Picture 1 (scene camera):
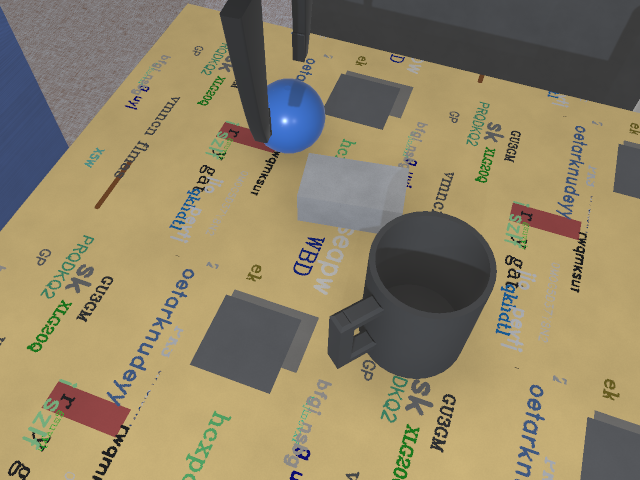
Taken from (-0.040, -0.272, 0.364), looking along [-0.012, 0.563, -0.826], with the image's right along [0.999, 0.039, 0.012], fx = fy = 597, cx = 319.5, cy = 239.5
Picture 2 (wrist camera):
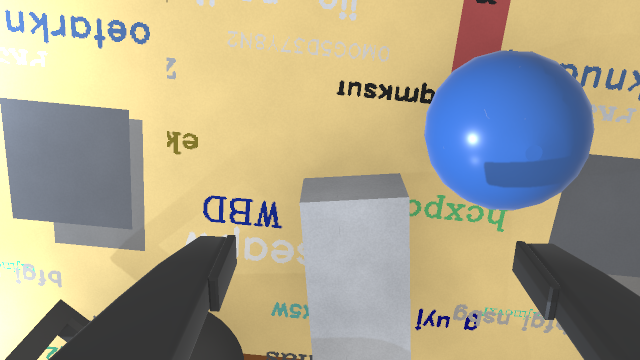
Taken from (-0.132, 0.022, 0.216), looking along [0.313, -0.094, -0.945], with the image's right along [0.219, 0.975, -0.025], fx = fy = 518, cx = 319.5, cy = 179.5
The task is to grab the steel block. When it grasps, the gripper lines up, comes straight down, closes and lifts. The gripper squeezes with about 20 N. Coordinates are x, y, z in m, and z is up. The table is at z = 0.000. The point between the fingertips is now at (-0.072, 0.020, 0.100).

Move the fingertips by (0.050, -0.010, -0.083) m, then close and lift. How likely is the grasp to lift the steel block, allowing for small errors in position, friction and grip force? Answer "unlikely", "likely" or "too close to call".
likely

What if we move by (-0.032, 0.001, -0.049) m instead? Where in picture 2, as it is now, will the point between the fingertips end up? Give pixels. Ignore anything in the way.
(348, 92)

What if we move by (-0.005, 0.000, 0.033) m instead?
(382, 308)

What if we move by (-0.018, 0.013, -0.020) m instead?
(404, 150)

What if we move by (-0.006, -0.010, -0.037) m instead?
(331, 185)

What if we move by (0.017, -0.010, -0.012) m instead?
(346, 292)

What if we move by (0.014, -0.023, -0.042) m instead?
(306, 244)

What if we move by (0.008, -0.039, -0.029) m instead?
(249, 256)
